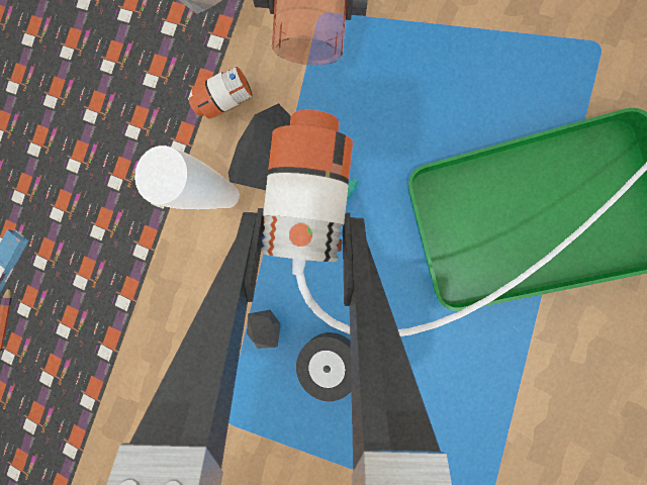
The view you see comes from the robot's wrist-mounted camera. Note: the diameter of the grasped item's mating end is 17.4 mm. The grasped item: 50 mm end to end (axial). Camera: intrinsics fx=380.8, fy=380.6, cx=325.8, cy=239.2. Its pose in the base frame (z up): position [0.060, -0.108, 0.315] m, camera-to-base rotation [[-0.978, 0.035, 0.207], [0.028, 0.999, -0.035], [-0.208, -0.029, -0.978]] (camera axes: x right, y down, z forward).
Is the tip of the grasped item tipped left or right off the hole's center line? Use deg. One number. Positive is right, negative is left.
2
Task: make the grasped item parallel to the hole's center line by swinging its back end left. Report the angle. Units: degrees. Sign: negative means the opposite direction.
-2
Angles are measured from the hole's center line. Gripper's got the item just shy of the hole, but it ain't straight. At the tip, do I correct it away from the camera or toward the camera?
Toward
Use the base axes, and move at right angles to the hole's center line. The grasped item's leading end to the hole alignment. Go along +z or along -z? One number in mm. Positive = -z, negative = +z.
-2.5
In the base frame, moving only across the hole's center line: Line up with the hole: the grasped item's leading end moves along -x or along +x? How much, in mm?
4.1 mm +x
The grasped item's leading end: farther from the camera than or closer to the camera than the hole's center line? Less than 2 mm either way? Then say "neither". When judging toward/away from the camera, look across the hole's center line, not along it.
neither
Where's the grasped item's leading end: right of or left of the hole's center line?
right
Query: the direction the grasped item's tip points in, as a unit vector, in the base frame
[-0.14, -0.99, -0.01]
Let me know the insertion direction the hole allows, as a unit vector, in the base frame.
[-0.14, -0.99, 0.10]
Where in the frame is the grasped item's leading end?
(315, 118)
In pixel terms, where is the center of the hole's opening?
(307, 52)
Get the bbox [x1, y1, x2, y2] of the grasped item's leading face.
[292, 109, 338, 126]
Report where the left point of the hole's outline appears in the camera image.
(278, 49)
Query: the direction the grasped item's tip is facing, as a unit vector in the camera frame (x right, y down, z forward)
[0.11, -0.99, 0.02]
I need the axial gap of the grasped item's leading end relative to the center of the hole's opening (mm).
21.7
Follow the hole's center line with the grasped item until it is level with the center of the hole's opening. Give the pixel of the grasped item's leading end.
(320, 55)
